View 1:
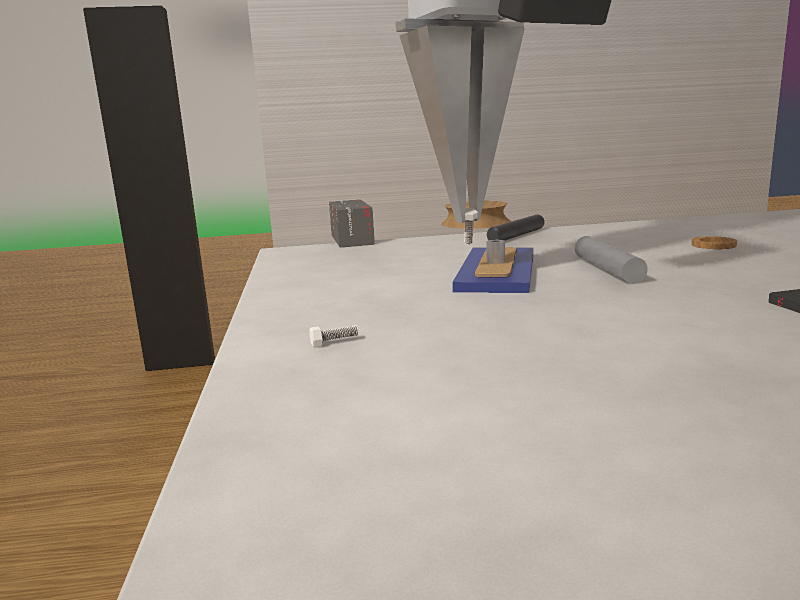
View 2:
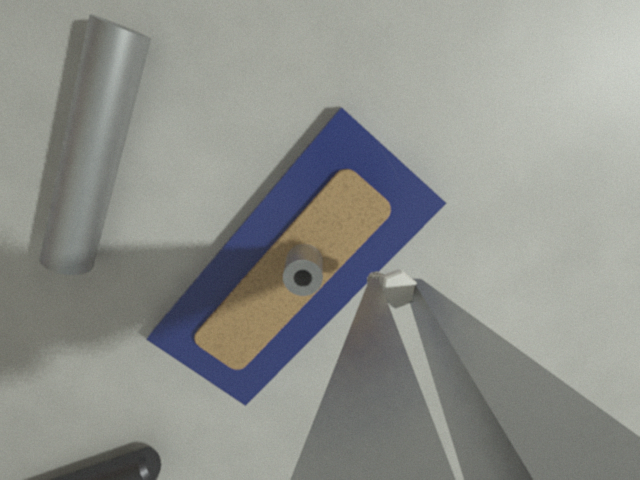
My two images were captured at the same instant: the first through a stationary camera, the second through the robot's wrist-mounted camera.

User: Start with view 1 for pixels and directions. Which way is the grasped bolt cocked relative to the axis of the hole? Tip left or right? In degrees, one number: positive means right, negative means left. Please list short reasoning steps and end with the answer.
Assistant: Tip at [468, 242]
20 mm back along its center line: [469, 217]
If it were straight, that would be at [467, 214]
The difference has a component of 2.0 px right
At about 1.45 px/mm, that's 2.0 / 1.45 = 1.4 mm
Its rear end leans asin(1.4 / 20) = 4° that way, so its tip points left
Final answer: -4
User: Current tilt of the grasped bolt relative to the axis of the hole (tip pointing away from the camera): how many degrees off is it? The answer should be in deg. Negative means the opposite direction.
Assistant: 20
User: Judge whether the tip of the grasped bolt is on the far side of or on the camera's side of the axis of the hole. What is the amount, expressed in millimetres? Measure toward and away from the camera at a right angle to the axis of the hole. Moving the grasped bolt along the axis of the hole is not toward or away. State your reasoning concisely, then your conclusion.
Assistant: View 1: tip at [468, 242], hole at [495, 241]
View 2: tip at [375, 280], hole at [302, 278]
Let g be the gap along the axis, d the offset away from view 1's camera, and s the offset to the right in view 1
s ≈ -19.6 mm
In view 1 it looks -0.3 mm out along the axis: 0.98 g + 0.18 d = -0.3
In view 2 it looks -1.3 mm out along the axis: 0.42 g + 0.79 d - 0.45 s = -1.3
Solving: g = 2.3 mm, d = -14.0 mm
Final answer: camera's side, 14.0 mm
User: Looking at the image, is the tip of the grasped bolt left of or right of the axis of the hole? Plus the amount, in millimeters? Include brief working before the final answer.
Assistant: Tip at [468, 242], hole at [495, 241]
Gap along the axis ≈ 2.5 mm
Pushed straight in, it lands at [468, 245]
Its miss has a component of 27.5 px left
Scale that way ≈ 1.4 px/mm
Offset = 27.5 / 1.4 = 19.6 mm
Final answer: left, 19.6 mm
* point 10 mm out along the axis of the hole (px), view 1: [495, 227]
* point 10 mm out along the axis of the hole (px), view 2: [301, 291]
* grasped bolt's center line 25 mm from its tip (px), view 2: [399, 289]
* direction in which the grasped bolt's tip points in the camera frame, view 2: [-0.14, -0.01, 0.99]
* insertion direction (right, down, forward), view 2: [0.00, -0.34, 0.94]
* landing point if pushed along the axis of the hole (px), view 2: [374, 277]
